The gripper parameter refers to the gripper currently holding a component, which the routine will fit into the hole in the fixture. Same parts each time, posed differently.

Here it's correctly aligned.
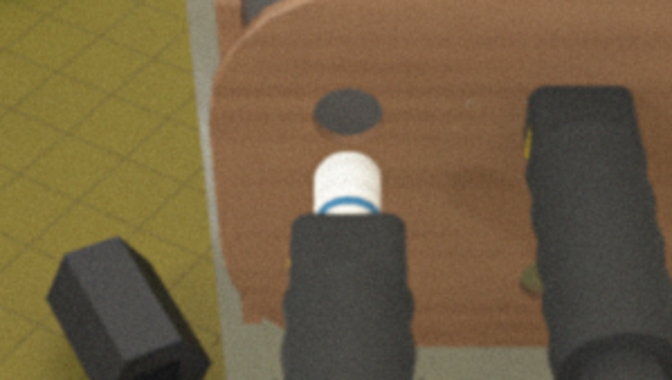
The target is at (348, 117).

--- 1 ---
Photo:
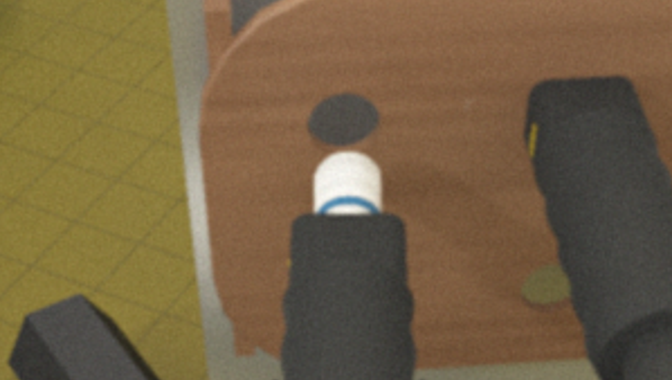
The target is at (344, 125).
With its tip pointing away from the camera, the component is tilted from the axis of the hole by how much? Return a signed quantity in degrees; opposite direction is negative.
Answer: -3
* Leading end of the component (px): (348, 176)
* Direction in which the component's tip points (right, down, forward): [0.00, -0.78, 0.62]

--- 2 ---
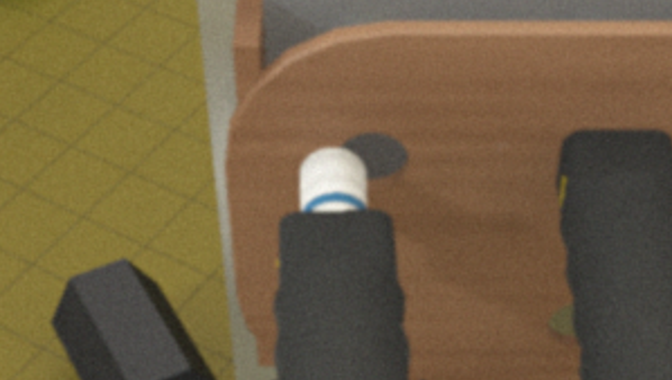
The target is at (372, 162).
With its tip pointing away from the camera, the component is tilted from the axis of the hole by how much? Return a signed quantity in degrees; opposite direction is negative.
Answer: 0
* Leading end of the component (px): (332, 171)
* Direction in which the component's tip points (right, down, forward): [-0.04, -0.80, 0.60]

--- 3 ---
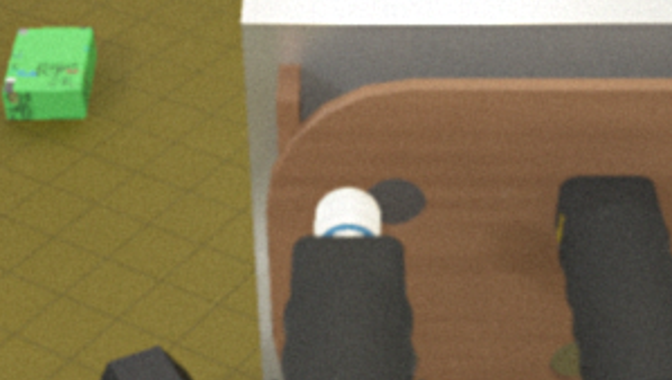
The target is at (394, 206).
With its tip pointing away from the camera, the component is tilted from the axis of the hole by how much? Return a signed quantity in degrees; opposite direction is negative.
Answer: 3
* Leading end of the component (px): (348, 214)
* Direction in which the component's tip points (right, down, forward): [0.00, -0.67, 0.74]

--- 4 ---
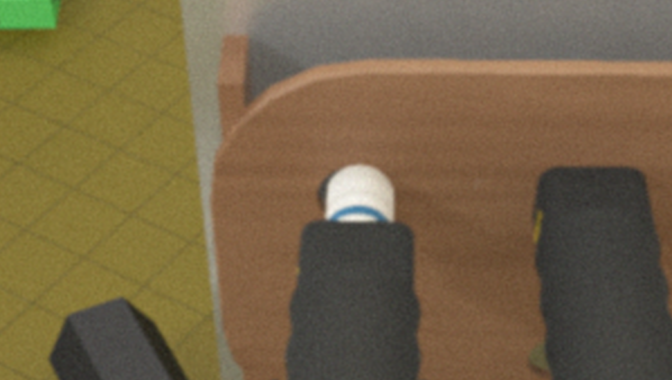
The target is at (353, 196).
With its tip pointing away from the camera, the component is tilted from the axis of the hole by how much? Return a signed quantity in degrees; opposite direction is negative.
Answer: 2
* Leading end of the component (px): (360, 190)
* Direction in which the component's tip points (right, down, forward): [0.03, -0.74, 0.67]

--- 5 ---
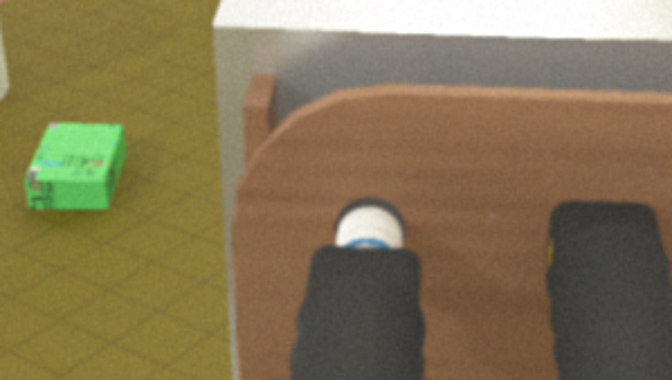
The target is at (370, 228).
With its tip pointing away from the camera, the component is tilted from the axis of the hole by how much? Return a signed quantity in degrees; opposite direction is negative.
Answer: 0
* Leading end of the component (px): (370, 234)
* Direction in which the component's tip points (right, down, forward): [0.06, -0.61, 0.79]

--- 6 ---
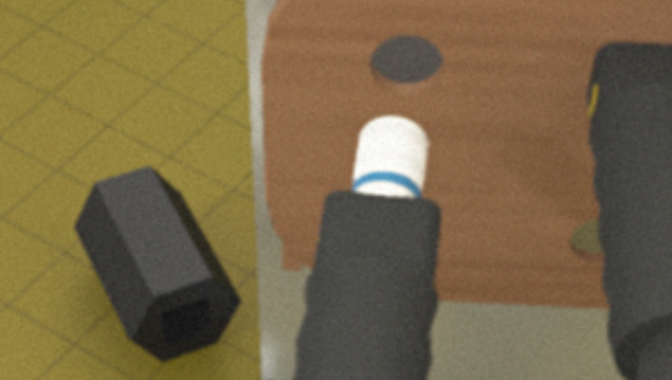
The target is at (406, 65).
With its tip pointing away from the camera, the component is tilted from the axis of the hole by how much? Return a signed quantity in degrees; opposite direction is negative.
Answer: -8
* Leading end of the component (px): (394, 139)
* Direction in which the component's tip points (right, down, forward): [0.13, -0.88, 0.46]

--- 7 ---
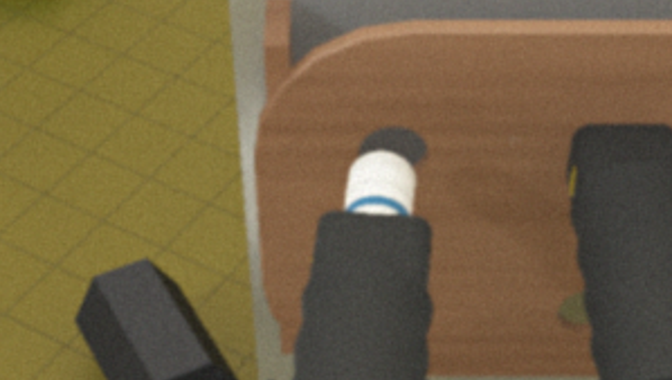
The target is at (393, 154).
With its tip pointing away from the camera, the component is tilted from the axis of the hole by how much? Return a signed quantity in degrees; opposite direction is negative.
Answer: 0
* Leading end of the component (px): (382, 176)
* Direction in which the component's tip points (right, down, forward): [0.09, -0.78, 0.62]
